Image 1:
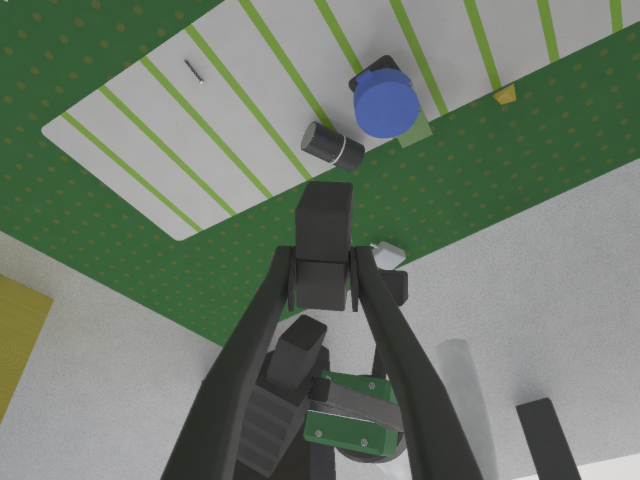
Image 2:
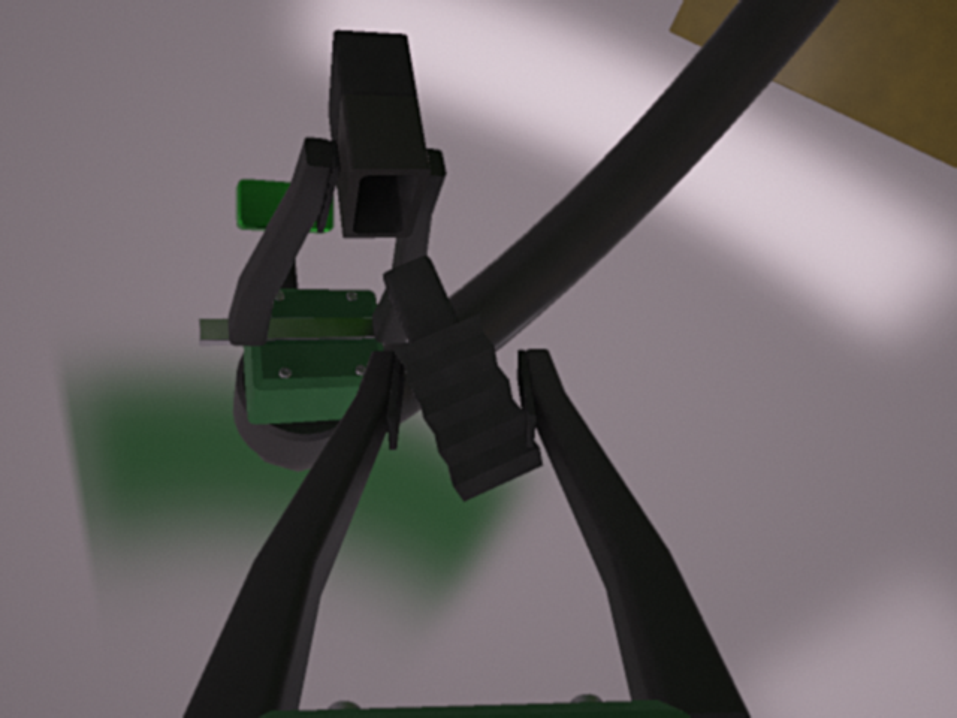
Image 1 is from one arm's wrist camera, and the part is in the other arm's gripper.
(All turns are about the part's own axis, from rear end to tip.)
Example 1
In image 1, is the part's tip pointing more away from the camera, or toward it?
Toward
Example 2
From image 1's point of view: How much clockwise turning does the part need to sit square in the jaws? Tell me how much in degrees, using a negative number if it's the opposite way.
2.2
